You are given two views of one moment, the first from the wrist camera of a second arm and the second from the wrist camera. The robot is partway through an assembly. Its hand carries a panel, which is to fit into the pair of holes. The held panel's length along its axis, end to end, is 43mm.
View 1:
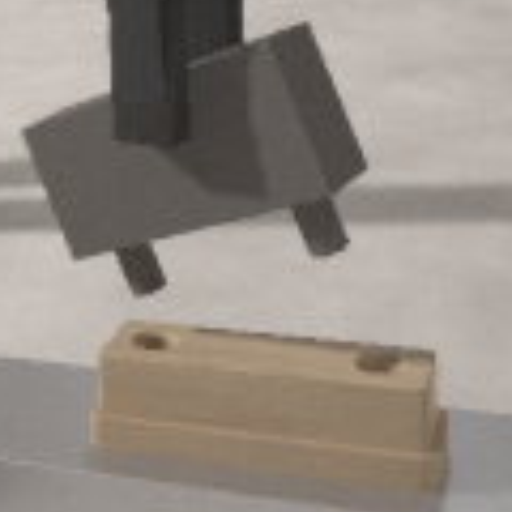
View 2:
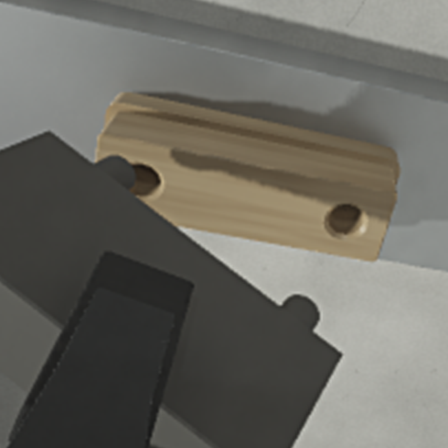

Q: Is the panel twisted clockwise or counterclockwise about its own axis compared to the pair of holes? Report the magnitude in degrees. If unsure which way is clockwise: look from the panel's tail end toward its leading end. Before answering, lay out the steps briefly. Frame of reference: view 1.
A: Across its leading end, its midline runs from (137, 293) to (347, 247)
Matched to the pair of holes, that would run from (120, 307) to (360, 233)
So it's rolled about 17° clockwise
=> 17° clockwise
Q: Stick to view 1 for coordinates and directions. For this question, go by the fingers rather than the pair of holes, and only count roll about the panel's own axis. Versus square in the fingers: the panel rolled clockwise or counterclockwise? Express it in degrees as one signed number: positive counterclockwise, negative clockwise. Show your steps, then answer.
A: Across its leading end, its midline runs from (137, 293) to (347, 247)
Square in the fingers, that would run from (132, 297) to (352, 243)
So it's rolled about 4° clockwise
=> -4
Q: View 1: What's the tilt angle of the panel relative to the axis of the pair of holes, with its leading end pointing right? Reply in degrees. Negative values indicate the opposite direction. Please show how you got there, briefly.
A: Leading end at (235, 272)
20 mm back along its center line: (198, 182)
If it were straight, that would be at (232, 177)
The difference has a component of 34.6 px left
At about 4.91 px/mm, that's 34.6 / 4.91 = 7.0 mm
Its tail end leans asin(7.0 / 20) = 20° that way, so its leading end points right
=> 20
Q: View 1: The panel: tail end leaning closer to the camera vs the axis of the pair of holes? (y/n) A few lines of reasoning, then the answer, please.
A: If it were straight, the panel would be seen about 71° from end-on
It's seen about 78° from end-on
Its tail end leans 78 - 71 = 7° farther from the camera, so its leading end points closer to the camera
=> No
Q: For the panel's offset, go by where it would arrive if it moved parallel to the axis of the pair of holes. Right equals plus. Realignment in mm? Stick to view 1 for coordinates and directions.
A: 5.3 mm
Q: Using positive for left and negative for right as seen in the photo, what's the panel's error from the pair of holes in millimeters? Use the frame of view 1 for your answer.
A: +5.3 mm
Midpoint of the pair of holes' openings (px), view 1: (264, 351)
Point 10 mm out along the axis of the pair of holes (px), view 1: (262, 305)
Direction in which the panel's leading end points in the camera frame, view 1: [0.38, 0.93, -0.03]
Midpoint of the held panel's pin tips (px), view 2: (210, 240)
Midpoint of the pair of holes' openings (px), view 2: (245, 202)
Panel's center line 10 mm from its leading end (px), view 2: (183, 263)
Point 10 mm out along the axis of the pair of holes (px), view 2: (240, 226)
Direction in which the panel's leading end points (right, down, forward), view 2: [0.30, -0.32, 0.90]
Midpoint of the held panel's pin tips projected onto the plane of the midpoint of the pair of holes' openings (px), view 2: (221, 199)
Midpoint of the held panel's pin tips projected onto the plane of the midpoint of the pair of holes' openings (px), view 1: (237, 349)
